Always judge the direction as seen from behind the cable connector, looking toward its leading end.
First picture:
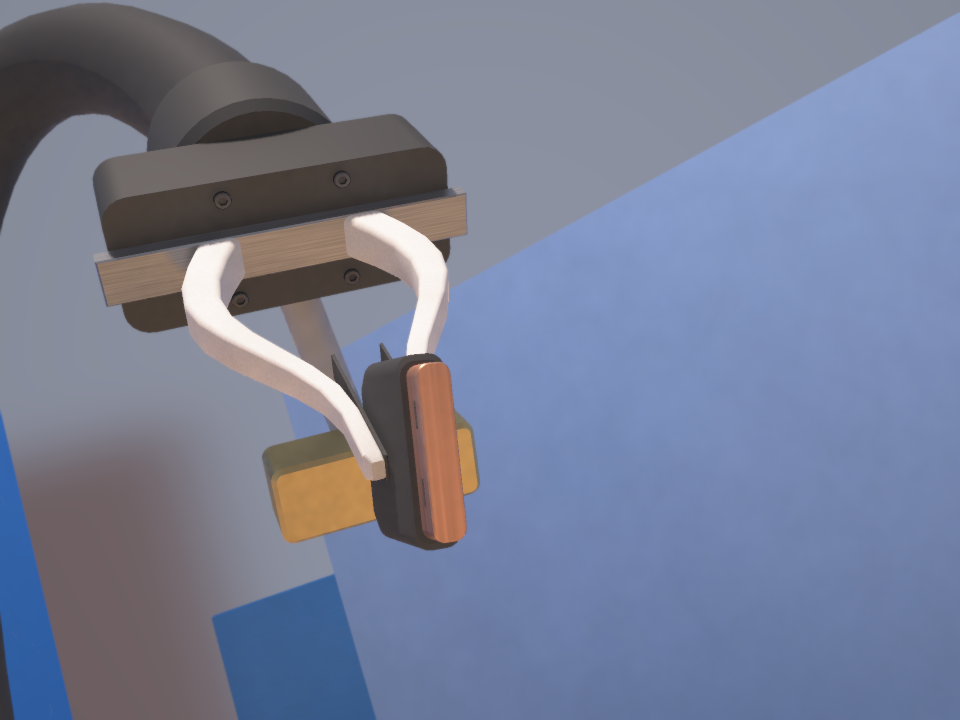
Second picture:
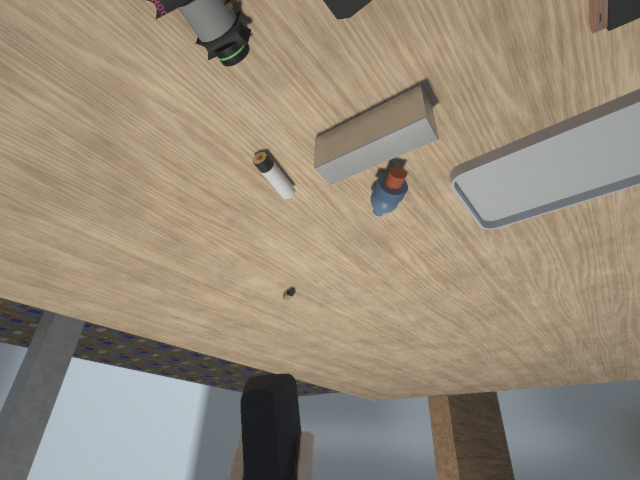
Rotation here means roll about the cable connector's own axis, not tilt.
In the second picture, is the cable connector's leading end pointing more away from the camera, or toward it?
away
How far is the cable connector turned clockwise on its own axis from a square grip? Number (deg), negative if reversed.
-8
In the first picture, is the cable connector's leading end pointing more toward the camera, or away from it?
toward
